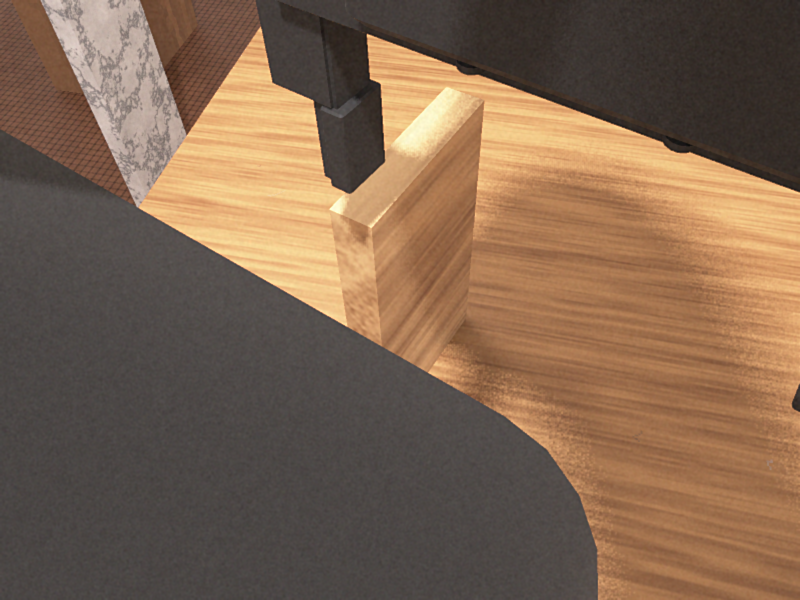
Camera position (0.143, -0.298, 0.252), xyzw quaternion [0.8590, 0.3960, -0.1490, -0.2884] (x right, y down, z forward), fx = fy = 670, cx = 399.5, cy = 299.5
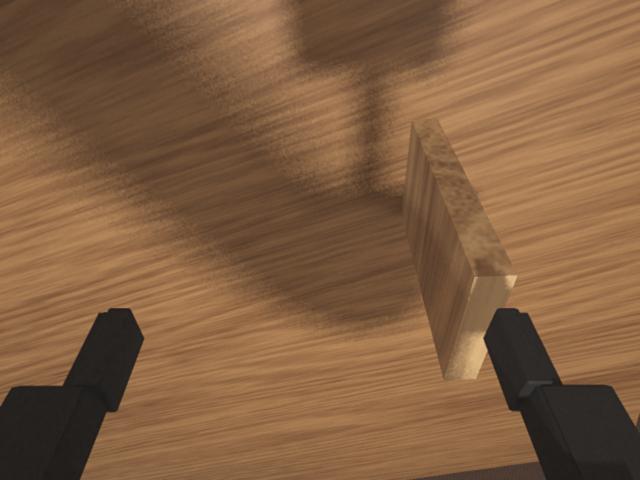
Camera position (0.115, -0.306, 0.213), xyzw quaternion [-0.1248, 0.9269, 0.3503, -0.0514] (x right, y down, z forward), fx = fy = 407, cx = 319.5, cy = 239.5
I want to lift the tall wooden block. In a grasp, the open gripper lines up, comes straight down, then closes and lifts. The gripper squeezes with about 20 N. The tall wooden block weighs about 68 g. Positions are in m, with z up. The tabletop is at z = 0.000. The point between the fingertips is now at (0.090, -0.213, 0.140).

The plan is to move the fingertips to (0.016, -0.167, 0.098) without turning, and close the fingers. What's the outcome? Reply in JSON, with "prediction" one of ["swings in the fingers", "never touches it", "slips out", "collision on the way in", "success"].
{"prediction": "success"}

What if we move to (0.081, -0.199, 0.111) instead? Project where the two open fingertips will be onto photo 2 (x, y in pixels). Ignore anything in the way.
(191, 286) and (465, 286)

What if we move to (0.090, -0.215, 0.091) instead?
(181, 213) and (450, 214)

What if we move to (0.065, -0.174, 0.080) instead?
(236, 275) and (451, 275)

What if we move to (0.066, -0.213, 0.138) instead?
(222, 329) and (554, 328)
